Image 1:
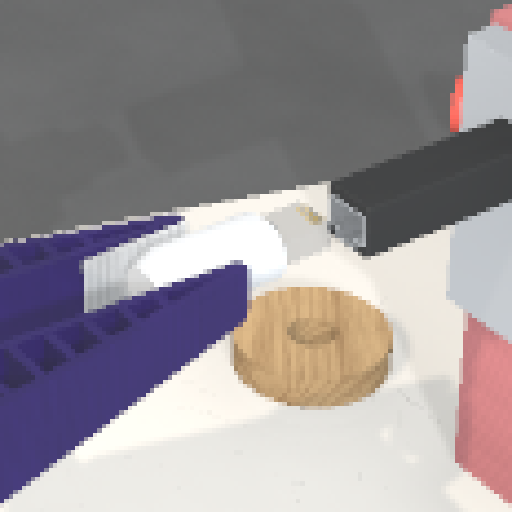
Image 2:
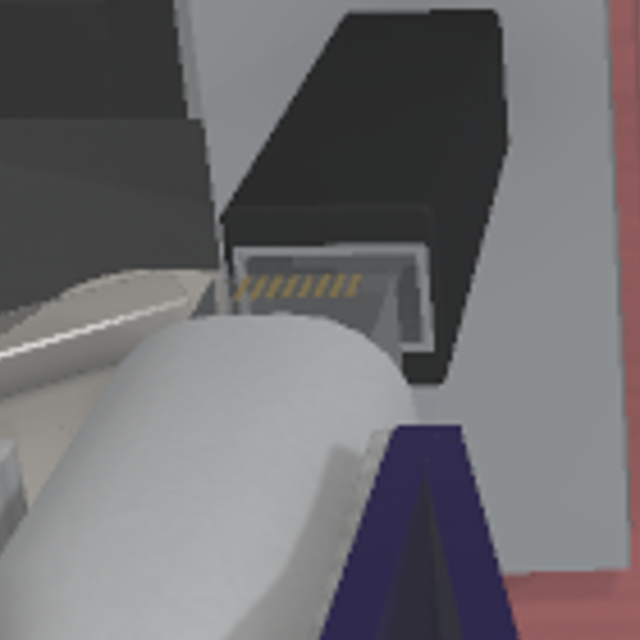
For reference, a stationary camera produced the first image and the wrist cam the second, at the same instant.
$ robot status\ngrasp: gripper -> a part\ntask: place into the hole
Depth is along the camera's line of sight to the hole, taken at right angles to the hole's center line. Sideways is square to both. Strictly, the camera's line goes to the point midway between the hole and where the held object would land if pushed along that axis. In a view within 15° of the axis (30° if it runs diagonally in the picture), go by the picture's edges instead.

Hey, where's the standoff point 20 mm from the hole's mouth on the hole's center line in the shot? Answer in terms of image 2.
(282, 425)
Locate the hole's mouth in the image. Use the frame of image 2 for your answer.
(335, 300)
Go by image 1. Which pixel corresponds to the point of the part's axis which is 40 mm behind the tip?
(173, 279)
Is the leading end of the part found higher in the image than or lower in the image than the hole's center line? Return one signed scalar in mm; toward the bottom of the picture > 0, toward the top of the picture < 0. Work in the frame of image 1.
-2
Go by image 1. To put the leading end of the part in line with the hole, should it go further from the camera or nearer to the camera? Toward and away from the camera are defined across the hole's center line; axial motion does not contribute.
Further
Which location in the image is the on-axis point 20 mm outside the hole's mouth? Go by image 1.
(278, 247)
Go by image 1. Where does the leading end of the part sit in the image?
(316, 224)
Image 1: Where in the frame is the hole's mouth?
(347, 220)
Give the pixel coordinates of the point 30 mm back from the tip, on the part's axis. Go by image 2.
(209, 547)
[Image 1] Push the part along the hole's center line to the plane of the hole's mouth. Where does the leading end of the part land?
(348, 211)
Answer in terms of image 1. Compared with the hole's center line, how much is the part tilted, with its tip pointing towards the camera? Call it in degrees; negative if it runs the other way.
0.0
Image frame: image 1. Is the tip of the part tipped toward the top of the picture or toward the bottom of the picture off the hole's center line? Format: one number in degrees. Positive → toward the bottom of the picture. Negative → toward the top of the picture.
0.0
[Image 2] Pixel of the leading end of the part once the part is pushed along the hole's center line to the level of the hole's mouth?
(333, 266)
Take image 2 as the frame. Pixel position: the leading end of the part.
(309, 320)
